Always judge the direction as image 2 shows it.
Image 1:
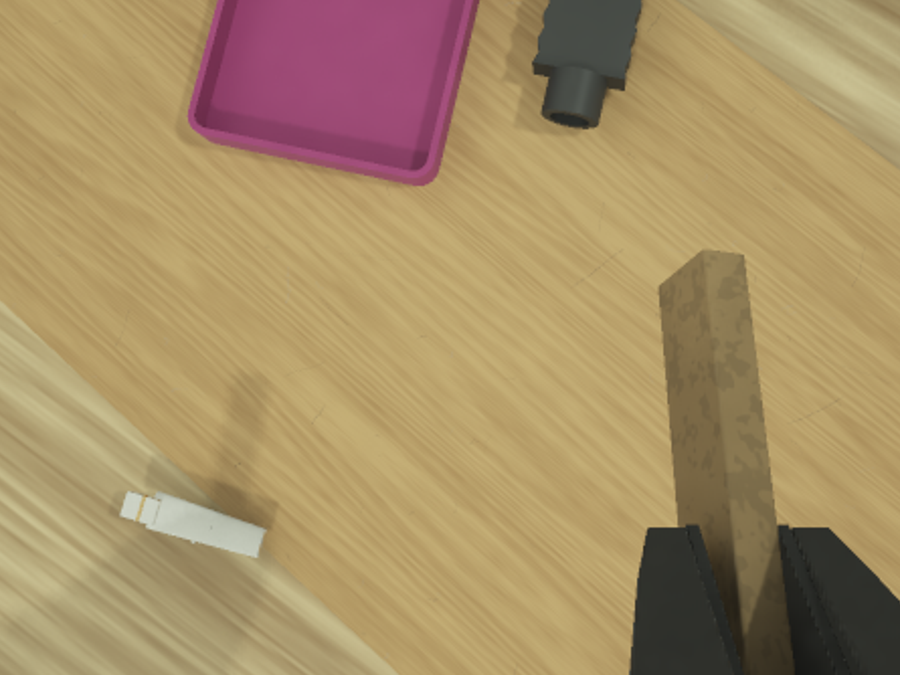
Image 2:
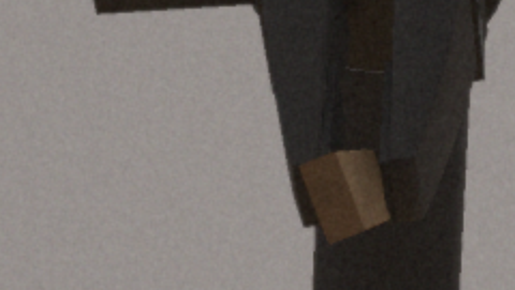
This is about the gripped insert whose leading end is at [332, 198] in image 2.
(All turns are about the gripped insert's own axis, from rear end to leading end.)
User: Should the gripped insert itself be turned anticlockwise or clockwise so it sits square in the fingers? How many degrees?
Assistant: 18° clockwise
